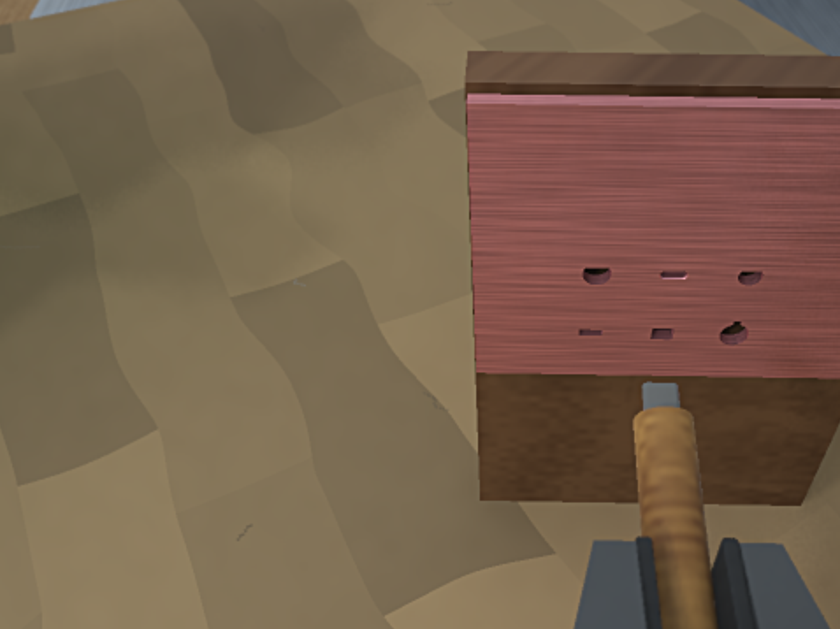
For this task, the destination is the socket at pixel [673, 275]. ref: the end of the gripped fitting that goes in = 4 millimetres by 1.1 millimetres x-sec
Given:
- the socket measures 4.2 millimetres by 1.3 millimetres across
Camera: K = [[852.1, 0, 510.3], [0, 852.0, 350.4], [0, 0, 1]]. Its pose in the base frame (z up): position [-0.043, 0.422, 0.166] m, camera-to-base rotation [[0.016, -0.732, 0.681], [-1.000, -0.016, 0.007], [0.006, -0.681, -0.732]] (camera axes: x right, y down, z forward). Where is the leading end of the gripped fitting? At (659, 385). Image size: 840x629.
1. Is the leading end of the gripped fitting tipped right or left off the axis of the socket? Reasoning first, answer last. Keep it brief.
Leading end at (659, 385)
20 mm back along its center line: (675, 557)
If it were straight, that would be at (681, 545)
The difference has a component of 8.0 px left
At about 10.54 px/mm, that's 8.0 / 10.54 = 0.8 mm
Its tail end leans asin(0.8 / 20) = 2° that way, so its leading end points right
Answer: Right
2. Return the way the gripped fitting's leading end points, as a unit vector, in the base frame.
[0.99, 0.00, 0.14]
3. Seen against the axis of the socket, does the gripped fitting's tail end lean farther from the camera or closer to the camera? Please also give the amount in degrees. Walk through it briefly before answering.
Leading end at (659, 385)
20 mm back along its center line: (675, 557)
If it were straight, that would be at (681, 545)
The difference has a component of 13.7 px farther from the camera
At about 5.27 px/mm, that's 13.7 / 5.27 = 2.6 mm
Its tail end leans asin(2.6 / 20) = 7° that way, so its leading end points closer to the camera
Answer: Farther, 7°
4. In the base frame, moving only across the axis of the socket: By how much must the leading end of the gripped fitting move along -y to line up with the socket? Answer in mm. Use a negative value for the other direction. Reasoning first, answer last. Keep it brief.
Move right ≈ 4.0 mm, along [0.00, -0.97, 0.24]
Move farther from the camera ≈ 22.3 mm, along [0.00, -0.24, -0.97]
y: 4.0 × -0.97 + 22.3 × -0.24 = -9.2 mm
Answer: +9.2
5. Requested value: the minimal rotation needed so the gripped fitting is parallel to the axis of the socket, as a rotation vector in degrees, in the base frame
[0, 8, 0]
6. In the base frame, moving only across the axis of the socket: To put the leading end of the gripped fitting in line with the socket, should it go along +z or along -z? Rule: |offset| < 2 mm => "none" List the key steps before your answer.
Move right ≈ 4.0 mm, along [0.00, -0.97, 0.24]
Move farther from the camera ≈ 22.3 mm, along [0.00, -0.24, -0.97]
z: 4.0 × 0.24 + 22.3 × -0.97 = -20.7 mm
Answer: -z
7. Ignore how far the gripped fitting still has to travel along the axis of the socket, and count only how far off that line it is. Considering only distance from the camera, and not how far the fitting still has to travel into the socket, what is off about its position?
It is too close to the camera
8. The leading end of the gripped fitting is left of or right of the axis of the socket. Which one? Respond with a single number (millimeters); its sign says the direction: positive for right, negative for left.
-4.0
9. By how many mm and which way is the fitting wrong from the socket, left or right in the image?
4.0 mm left
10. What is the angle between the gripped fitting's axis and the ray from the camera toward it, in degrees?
57°
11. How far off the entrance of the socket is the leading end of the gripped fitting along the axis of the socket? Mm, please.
41.3 mm
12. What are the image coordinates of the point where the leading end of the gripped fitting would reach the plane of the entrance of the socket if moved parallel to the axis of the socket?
(630, 167)
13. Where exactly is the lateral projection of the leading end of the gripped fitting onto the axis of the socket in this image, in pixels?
(710, 490)
